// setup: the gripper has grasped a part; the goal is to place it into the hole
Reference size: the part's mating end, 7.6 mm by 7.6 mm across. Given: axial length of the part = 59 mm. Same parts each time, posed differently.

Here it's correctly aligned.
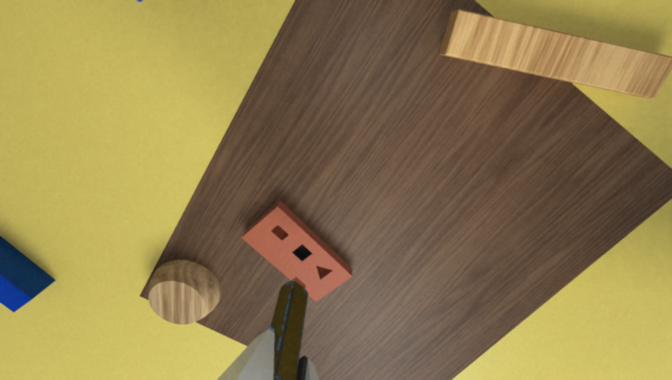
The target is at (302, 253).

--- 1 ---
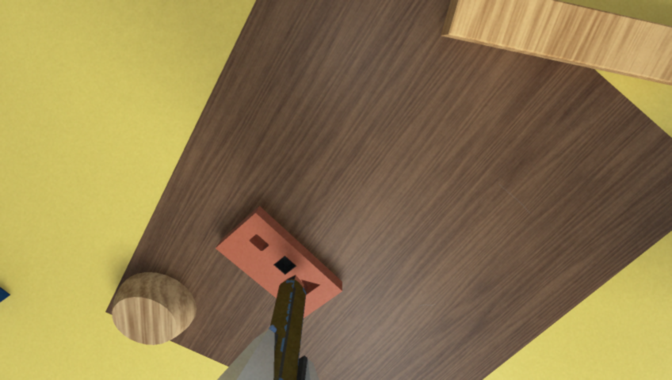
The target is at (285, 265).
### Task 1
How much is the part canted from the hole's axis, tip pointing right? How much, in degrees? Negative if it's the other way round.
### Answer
-2
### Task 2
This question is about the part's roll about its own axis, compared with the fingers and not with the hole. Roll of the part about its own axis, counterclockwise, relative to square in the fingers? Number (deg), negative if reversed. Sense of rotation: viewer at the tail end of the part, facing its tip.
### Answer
-10
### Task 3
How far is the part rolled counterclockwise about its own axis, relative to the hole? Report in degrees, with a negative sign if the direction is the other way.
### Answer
-10
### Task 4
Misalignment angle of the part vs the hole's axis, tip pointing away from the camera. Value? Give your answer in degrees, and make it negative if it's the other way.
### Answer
-2
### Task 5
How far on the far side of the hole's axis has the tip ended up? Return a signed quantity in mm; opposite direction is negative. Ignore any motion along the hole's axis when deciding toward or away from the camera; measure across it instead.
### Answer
4.3
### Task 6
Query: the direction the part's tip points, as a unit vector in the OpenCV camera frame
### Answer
[0.00, -0.44, 0.90]

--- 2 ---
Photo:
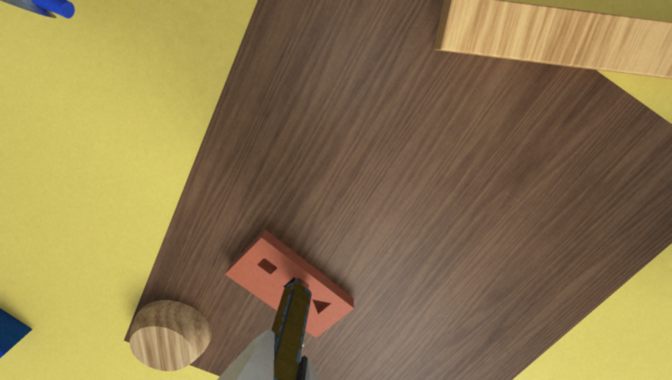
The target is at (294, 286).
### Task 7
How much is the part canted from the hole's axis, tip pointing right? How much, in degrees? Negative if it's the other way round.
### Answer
2
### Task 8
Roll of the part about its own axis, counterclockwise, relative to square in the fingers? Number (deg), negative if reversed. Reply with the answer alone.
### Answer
12
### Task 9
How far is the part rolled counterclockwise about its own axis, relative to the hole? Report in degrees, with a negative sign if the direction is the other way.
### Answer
8
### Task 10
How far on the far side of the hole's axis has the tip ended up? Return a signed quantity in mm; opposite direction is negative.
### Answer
-3.2
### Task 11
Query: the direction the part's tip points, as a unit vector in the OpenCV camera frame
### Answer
[0.06, -0.40, 0.91]

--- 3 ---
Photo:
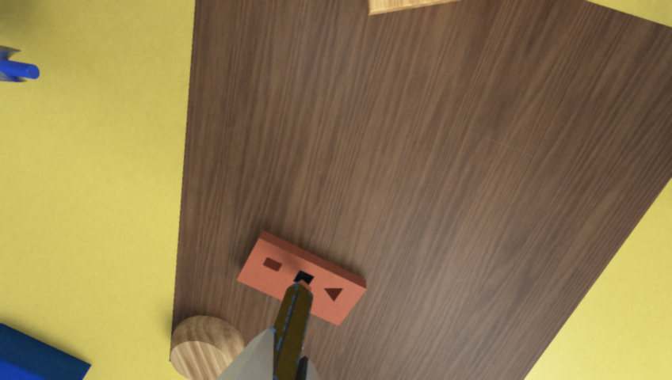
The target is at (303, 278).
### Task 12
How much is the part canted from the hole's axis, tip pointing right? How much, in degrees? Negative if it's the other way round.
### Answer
3
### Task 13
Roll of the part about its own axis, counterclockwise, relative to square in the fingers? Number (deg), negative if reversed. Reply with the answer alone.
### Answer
2
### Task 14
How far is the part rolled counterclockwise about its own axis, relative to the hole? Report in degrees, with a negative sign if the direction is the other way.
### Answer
-17
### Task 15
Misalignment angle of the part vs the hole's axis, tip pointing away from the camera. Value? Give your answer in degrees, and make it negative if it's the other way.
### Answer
1
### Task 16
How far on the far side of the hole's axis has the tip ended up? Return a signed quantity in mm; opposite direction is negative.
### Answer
-0.3
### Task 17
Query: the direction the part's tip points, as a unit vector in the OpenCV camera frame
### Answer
[0.09, -0.37, 0.92]

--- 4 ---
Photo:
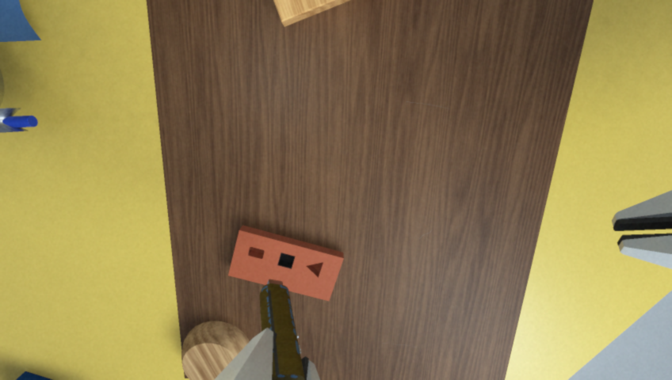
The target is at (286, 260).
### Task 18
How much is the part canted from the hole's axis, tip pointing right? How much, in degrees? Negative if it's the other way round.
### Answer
-15
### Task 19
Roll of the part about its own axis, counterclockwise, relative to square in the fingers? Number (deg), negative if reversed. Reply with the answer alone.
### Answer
27
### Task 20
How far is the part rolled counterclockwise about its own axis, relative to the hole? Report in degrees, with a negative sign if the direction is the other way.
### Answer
-4
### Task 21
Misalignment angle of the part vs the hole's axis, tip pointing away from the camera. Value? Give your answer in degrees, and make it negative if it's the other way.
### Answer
-3
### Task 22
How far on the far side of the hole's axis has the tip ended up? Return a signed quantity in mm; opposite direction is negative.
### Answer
-0.4
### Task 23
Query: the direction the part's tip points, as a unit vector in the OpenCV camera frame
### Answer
[-0.25, -0.38, 0.89]

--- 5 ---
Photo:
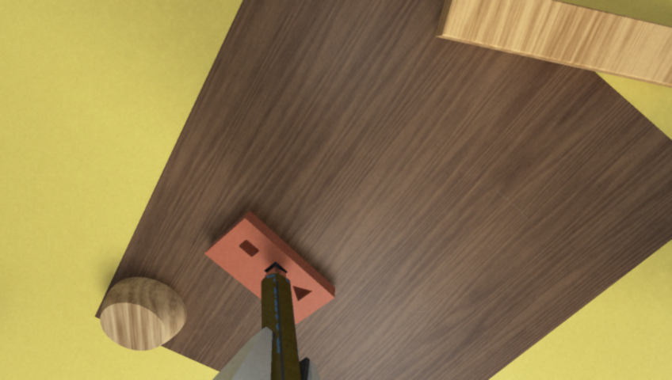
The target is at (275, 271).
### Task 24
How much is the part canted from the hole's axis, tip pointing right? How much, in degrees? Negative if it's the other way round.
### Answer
-15
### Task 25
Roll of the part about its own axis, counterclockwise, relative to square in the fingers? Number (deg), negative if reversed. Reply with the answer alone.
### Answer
0
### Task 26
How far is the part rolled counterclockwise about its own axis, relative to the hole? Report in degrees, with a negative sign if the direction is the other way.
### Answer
0
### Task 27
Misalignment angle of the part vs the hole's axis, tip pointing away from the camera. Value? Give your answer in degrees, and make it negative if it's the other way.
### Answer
-5
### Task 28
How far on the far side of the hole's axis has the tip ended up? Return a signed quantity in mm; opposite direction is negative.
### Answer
-1.3
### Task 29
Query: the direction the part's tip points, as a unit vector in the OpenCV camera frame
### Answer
[-0.20, -0.55, 0.81]

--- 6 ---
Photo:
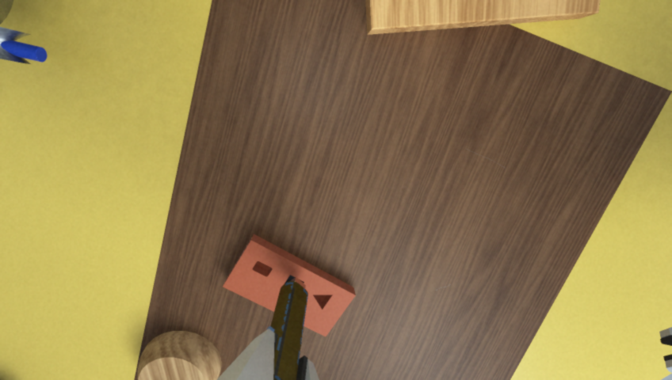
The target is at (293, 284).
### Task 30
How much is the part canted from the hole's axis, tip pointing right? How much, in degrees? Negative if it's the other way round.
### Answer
4
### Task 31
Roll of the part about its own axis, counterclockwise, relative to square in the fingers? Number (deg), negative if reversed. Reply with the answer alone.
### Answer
0
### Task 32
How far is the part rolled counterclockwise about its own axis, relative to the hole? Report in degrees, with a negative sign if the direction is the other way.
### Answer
-15
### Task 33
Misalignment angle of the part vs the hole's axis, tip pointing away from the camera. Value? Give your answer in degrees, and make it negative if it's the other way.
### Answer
-9
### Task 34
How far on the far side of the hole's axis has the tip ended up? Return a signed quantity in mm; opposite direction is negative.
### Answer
-3.4
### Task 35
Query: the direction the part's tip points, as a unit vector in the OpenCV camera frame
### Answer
[0.02, -0.41, 0.91]

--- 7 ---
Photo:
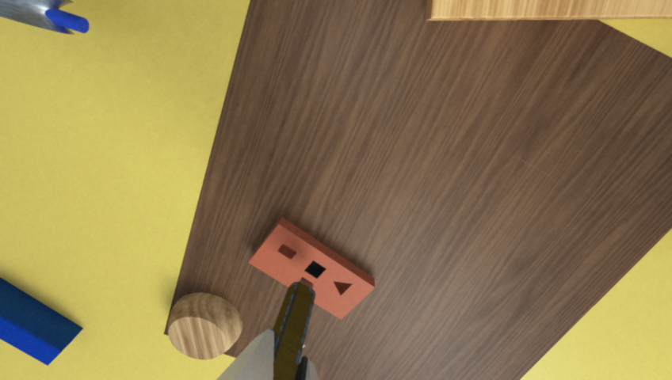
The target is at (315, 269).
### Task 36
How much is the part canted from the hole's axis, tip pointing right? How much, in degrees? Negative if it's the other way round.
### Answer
3
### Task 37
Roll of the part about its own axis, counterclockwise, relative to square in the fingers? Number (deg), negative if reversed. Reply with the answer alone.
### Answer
13
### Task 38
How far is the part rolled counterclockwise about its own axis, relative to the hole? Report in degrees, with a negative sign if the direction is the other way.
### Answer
2
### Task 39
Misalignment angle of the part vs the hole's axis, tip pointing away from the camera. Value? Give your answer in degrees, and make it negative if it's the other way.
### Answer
-1
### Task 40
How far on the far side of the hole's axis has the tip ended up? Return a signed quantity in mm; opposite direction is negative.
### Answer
2.5
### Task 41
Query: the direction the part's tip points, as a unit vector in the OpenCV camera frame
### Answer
[0.12, -0.41, 0.90]
